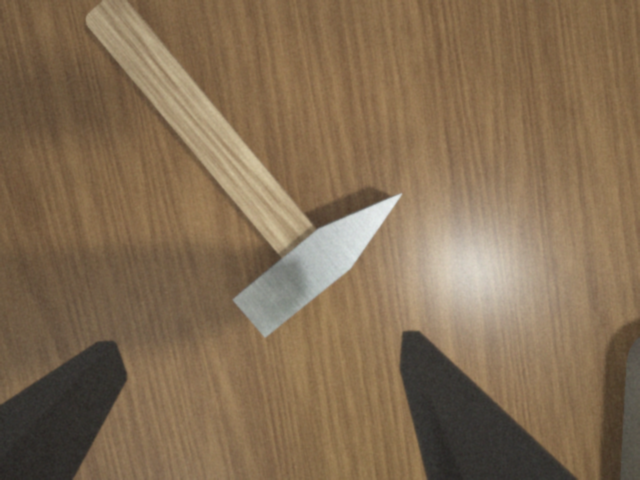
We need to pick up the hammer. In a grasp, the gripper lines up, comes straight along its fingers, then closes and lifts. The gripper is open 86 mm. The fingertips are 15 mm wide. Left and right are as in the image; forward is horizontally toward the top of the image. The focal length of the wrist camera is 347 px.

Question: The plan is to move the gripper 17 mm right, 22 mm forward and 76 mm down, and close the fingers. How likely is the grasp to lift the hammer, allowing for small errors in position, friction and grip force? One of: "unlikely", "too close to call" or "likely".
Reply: too close to call
